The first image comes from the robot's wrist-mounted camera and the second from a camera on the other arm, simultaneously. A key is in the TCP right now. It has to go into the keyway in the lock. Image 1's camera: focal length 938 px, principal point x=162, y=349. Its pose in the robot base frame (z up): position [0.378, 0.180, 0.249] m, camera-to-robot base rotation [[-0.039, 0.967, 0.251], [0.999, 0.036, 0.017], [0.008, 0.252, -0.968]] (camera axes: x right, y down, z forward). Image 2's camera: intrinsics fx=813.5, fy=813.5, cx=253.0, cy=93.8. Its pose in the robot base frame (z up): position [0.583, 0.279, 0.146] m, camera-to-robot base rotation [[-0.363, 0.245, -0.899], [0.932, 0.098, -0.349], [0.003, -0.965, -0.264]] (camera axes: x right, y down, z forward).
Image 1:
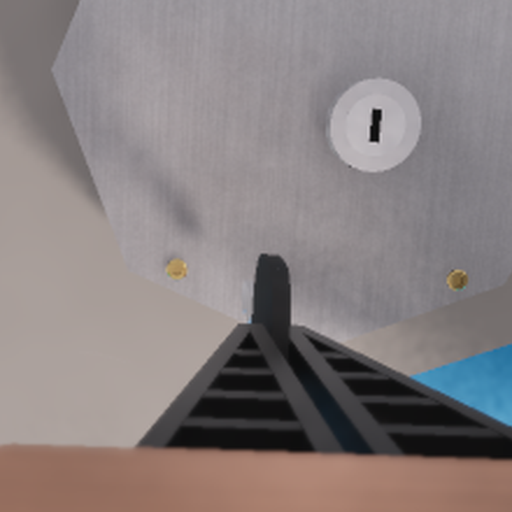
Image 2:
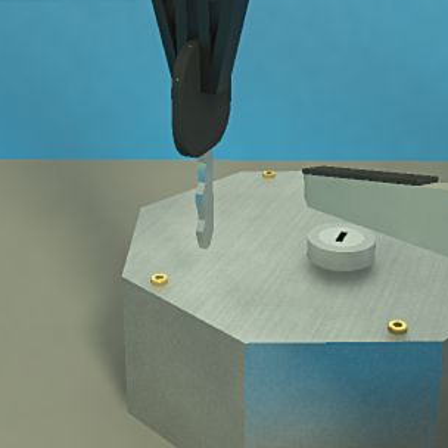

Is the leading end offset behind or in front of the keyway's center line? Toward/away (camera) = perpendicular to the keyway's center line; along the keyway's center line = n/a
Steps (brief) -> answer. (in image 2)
Image 2: leading end at x=204, y=246, keyway at x=341, y=236
Image 1: leading end at x=245, y=293, keyway at x=375, y=125
Let g be the gap along the axis, d the offset away from image 2's camera, and s the offset to the right in image 2
s ≈ -35.9 mm
In image 2 it looks -4.2 mm out along the axis: 0.91 g + 0.42 d + 0.04 s = -4.2
In image 1 it looks 36.2 mm across the axis (down is positive): -0.93 d - 0.38 s = 36.2
Solving: g = 8.2 mm, d = -24.3 mm
So: in front
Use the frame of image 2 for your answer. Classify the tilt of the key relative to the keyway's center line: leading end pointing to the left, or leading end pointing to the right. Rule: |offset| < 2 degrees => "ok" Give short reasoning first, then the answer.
Leading end at x=204, y=246
30 mm back along its center line: x=203, y=132
If it were straight, that would be at x=203, y=132
The difference has a component of 0.3 px to the right
At about 4.17 px/mm, that's 0.3 / 4.17 = 0.1 mm
Its back end leans asin(0.1 / 30) = 0° that way
So: ok
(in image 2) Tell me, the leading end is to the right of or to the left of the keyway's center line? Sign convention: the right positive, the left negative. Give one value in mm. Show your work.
Leading end at x=204, y=246, keyway at x=341, y=236
Gap along the axis ≈ 8.2 mm
Pushed straight in, it lands at x=205, y=276
Its miss has a component of 135.3 px to the left
Scale that way ≈ 3.77 px/mm
Offset = 135.3 / 3.77 = 35.9 mm
So: -35.9
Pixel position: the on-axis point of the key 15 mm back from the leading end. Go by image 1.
x=253, y=308
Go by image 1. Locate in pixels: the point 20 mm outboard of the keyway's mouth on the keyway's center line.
x=399, y=127
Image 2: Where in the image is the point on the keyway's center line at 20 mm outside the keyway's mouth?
x=343, y=169
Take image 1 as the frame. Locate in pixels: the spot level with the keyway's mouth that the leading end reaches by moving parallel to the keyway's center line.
x=242, y=285
